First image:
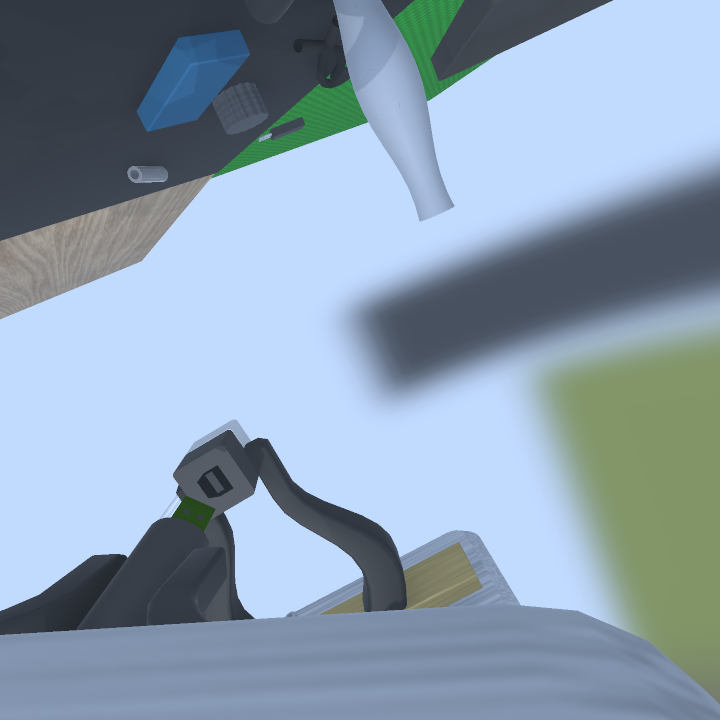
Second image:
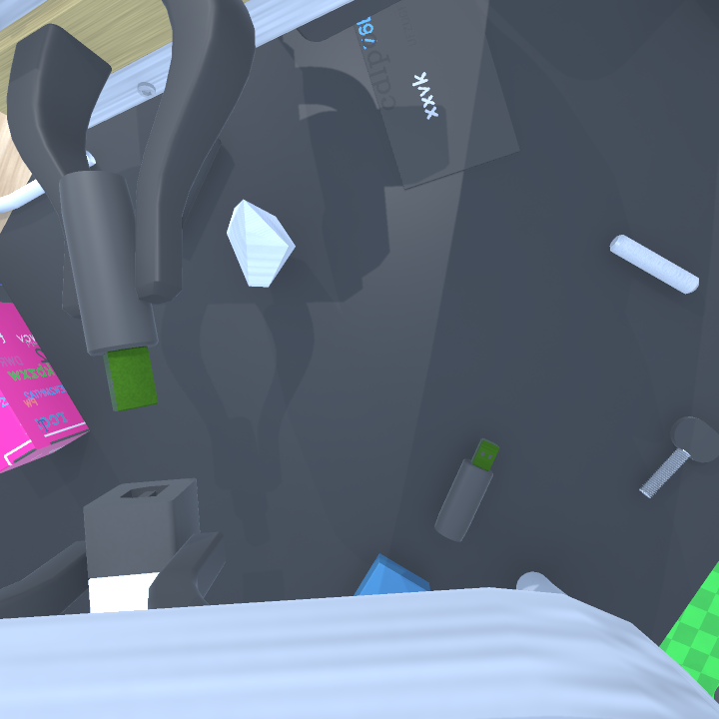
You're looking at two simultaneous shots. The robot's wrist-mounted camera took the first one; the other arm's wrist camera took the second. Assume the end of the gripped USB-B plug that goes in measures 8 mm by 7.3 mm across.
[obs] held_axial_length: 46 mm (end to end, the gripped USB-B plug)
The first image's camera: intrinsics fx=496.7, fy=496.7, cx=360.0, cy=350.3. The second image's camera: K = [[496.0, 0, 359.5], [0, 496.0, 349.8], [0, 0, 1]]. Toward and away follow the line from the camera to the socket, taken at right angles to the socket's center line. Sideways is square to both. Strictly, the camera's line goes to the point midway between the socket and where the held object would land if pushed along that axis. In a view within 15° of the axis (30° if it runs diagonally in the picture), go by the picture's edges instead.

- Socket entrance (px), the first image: (214, 483)
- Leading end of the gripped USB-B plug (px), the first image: (195, 513)
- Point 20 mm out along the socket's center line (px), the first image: (197, 519)
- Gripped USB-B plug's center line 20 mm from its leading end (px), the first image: (164, 566)
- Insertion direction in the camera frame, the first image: [-0.09, -0.18, 0.98]
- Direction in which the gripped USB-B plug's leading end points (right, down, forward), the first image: [0.00, -0.23, 0.97]
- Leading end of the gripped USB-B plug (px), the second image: (135, 407)
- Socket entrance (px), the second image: (144, 491)
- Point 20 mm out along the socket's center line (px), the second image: (137, 393)
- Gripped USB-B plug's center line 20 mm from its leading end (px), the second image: (117, 311)
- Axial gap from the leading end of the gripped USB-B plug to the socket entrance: 17.1 mm
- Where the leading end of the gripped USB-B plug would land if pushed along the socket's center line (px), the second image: (140, 491)
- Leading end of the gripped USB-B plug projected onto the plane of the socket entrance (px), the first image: (209, 483)
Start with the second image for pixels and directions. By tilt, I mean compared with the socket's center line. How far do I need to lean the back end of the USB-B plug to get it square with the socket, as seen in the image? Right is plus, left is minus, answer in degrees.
6°
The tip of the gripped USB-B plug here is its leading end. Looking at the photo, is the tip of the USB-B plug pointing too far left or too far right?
It's pointing too far right.
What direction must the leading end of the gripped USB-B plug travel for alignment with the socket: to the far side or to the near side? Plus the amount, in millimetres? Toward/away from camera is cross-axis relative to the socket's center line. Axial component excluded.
Near side, 1.0 mm
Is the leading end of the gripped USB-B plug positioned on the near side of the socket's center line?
No
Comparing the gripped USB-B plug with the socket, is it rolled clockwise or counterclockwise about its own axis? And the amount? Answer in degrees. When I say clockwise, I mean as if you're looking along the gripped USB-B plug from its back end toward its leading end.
Counterclockwise, 33 degrees
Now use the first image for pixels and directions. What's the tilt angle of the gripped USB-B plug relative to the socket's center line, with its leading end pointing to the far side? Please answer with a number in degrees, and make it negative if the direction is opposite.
-5
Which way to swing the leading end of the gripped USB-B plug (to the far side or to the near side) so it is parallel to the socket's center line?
Far side
